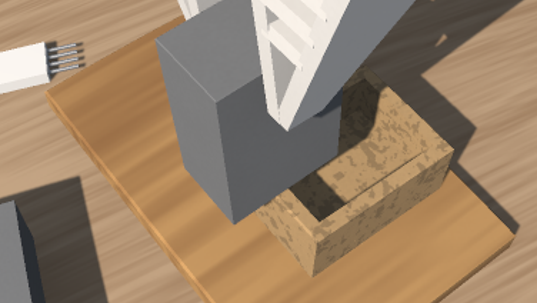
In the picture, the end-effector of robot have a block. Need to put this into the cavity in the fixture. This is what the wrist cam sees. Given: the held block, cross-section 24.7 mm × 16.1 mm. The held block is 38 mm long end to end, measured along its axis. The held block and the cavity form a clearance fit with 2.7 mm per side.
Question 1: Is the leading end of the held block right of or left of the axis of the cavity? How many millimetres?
Left, 15.7 mm
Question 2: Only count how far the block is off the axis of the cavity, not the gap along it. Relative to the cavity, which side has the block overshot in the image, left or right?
Left
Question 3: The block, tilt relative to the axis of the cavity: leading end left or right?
Right
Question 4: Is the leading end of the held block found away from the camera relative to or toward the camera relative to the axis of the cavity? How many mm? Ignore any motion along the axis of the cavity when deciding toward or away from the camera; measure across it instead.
Toward, 6.9 mm
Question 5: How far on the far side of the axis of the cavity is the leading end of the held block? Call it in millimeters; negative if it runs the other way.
-6.9
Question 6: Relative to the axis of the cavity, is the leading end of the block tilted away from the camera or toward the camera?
Away
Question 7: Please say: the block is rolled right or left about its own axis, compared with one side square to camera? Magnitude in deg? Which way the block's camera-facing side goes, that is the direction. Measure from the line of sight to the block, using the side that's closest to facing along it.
Right, 34°
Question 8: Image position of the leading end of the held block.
(260, 161)
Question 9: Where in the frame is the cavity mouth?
(343, 145)
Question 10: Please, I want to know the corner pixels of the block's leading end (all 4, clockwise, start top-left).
(184, 168), (285, 103), (337, 155), (234, 225)
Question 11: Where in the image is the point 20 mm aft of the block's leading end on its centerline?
(256, 98)
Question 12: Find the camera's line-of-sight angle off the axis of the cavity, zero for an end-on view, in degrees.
36°
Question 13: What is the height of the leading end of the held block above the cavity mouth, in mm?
1.9 mm
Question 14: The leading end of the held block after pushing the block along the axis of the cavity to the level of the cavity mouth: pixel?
(260, 167)
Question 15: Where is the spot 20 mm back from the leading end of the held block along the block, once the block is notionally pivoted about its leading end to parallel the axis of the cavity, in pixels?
(261, 96)
